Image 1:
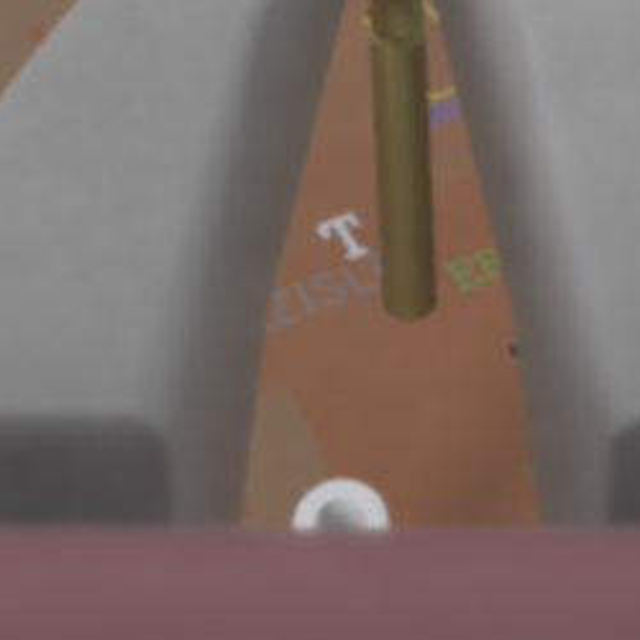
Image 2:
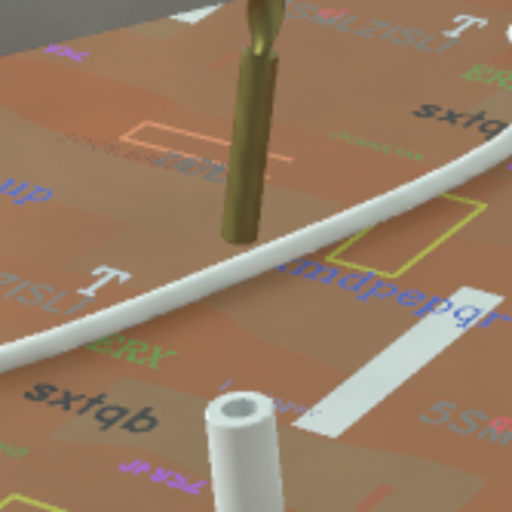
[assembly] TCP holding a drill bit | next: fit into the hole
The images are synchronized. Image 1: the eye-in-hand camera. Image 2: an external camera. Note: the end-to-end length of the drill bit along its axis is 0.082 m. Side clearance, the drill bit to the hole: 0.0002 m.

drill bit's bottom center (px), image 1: (410, 308)
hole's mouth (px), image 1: (341, 522)
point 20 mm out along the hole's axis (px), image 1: (339, 421)
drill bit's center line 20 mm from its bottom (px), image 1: (403, 161)
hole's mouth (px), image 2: (239, 408)
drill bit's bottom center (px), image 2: (238, 240)
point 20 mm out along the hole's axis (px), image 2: (230, 318)
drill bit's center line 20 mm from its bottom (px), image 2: (250, 138)
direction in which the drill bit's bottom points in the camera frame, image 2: [-0.14, 0.93, 0.33]
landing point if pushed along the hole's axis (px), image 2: (257, 430)
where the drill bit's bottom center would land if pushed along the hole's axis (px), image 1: (407, 527)

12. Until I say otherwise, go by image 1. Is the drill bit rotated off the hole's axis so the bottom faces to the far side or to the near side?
near side

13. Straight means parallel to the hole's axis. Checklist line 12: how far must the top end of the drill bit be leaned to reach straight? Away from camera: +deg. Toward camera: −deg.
-14°

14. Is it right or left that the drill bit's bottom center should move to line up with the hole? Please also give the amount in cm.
0.93 cm left

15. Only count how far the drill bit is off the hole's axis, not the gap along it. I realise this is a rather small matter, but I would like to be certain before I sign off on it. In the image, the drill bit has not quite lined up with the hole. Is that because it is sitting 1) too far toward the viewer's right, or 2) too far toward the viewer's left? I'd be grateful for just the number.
1

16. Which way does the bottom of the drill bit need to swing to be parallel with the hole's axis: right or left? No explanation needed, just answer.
left
